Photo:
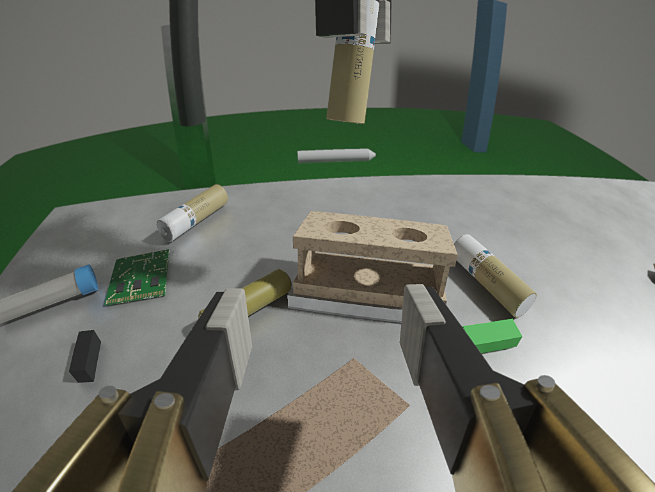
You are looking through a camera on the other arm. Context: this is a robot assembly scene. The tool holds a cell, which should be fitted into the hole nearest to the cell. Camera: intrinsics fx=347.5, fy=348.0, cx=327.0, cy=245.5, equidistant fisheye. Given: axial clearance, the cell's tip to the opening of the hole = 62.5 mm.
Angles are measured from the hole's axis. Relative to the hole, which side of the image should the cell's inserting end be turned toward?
Right

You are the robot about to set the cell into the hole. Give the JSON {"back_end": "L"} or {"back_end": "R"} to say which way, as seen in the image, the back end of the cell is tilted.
{"back_end": "R"}

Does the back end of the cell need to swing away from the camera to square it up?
No

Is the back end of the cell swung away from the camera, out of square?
Yes
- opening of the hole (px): [341, 227]
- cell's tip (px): [345, 121]
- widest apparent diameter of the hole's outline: 36 px
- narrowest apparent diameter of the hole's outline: 13 px
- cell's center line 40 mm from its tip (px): [353, 51]
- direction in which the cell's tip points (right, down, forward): [-0.11, 0.92, 0.38]
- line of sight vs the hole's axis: 68°
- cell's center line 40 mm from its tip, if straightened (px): [348, 50]
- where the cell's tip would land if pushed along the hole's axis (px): [339, 226]
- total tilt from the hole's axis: 5°
